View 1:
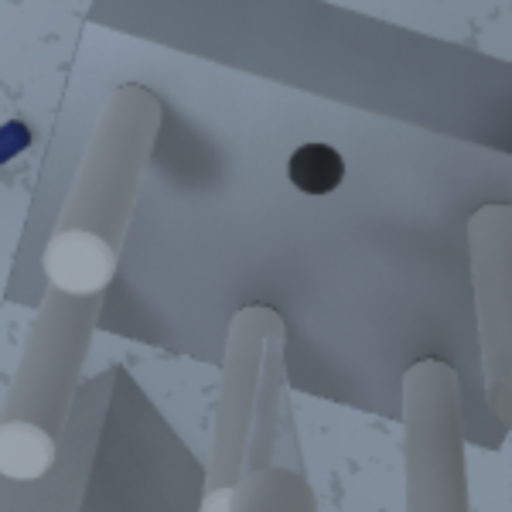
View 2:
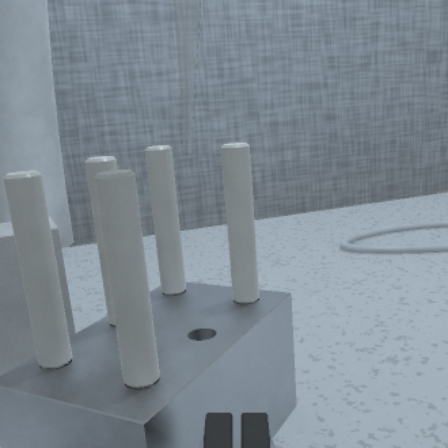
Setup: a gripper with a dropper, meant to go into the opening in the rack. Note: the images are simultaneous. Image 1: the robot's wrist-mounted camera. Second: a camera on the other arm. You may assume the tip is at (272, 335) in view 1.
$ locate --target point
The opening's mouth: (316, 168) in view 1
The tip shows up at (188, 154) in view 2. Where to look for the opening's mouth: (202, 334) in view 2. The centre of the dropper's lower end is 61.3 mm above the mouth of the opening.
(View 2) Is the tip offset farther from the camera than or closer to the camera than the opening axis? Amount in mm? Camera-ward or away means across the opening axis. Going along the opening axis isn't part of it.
4 mm farther
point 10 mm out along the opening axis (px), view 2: (199, 307)
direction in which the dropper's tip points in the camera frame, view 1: [0.01, -0.31, 0.95]
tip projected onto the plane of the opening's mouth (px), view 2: (204, 328)

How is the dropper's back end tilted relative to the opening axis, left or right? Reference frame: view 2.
right
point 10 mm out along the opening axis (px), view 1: (314, 191)
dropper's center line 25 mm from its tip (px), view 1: (272, 410)

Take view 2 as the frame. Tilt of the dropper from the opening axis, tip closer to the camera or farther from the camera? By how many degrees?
5° farther

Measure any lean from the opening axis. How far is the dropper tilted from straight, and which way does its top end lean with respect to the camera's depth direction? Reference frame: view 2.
5 degrees, top end toward the camera
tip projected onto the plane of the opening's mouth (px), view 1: (290, 168)
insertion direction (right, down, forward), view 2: [0.08, 0.96, 0.28]

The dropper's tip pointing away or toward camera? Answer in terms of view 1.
away

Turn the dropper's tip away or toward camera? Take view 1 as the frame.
toward
